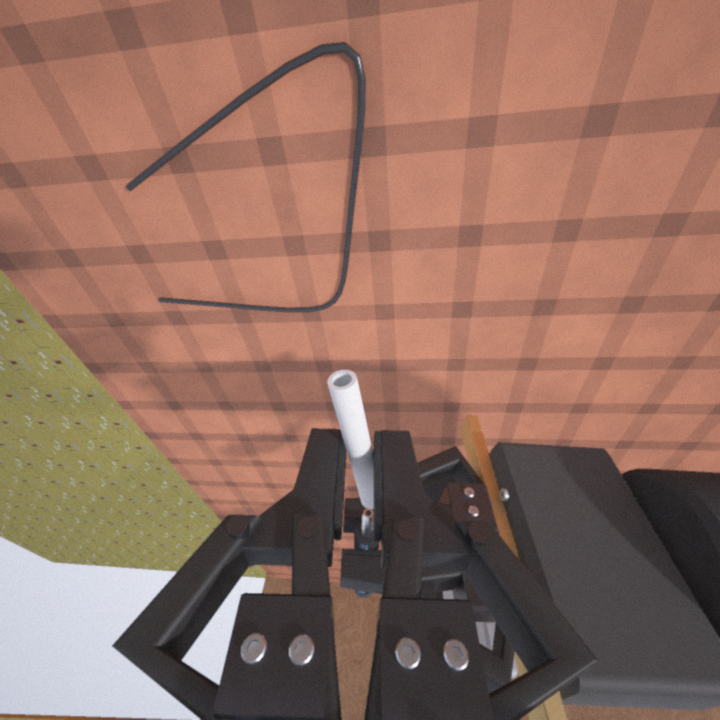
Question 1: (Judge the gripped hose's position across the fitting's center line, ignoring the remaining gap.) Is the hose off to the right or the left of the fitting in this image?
The right
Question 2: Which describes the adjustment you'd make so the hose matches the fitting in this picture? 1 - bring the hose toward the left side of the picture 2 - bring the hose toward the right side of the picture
1
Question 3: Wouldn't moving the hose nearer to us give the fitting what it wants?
No
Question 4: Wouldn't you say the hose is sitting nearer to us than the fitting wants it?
Yes
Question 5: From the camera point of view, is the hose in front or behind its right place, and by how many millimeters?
In front, 1.2 mm
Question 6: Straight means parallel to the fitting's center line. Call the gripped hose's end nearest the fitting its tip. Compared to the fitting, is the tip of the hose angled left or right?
Right.
